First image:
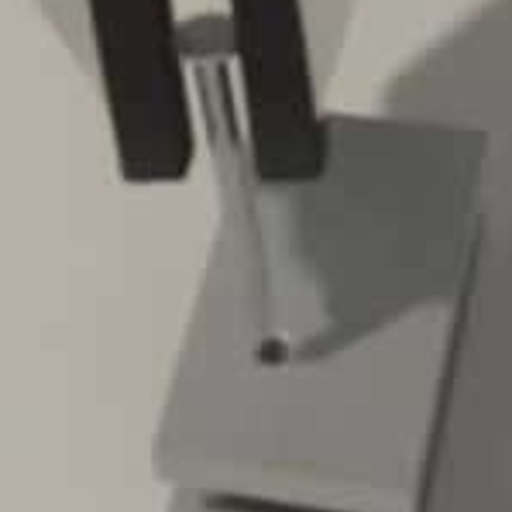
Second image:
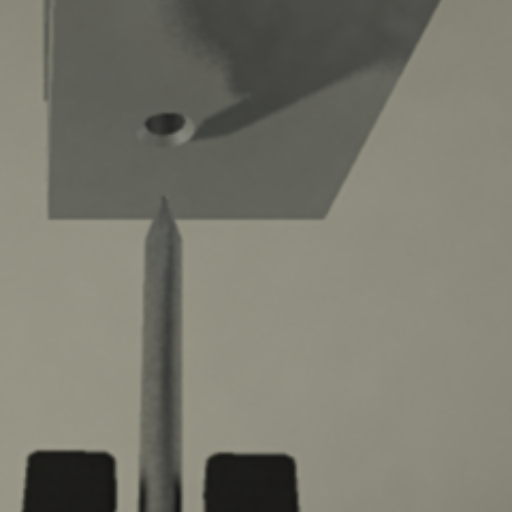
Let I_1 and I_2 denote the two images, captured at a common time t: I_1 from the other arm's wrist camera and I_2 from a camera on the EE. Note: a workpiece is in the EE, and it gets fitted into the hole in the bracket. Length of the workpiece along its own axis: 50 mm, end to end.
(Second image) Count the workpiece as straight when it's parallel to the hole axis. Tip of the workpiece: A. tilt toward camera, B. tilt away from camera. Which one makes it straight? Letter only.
A

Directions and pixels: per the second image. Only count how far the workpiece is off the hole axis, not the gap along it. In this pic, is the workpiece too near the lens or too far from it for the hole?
Too far

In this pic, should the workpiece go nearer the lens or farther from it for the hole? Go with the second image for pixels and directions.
Nearer

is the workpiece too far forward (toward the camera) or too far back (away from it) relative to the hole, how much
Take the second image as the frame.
too far back, 3.1 mm

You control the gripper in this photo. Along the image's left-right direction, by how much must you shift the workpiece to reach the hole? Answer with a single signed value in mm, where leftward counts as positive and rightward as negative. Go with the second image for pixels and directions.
-0.7 mm

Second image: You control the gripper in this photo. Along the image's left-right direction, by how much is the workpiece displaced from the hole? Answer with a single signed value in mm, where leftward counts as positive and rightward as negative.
+0.7 mm

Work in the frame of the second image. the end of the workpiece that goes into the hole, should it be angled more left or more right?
left

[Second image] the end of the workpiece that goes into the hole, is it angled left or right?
right

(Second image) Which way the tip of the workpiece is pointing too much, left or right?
It points too much to the right.
